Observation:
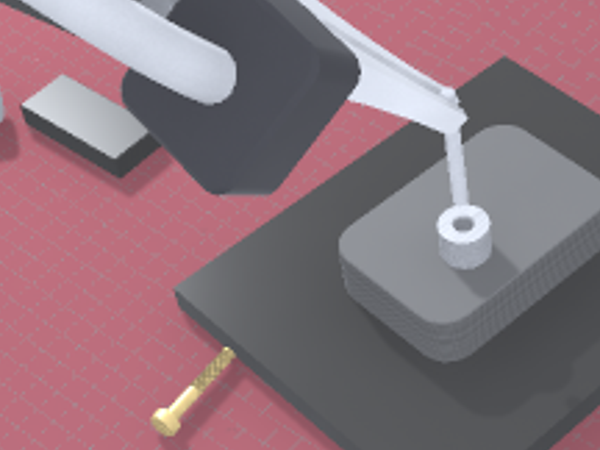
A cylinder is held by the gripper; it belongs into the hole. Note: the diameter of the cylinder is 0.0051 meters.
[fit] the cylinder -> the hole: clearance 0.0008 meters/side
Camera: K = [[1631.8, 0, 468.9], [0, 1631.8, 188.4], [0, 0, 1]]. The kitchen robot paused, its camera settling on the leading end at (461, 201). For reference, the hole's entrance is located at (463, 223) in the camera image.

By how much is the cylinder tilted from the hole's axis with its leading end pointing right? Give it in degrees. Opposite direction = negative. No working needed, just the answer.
1.2

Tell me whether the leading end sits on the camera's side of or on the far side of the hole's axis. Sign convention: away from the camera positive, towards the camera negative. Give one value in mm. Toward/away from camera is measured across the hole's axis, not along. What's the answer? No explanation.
0
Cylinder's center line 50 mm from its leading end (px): (447, 93)
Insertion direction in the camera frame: [0.06, 0.70, 0.72]
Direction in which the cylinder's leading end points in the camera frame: [0.08, 0.67, 0.74]
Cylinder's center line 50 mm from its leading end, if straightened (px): (450, 89)
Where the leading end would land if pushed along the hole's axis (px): (463, 223)
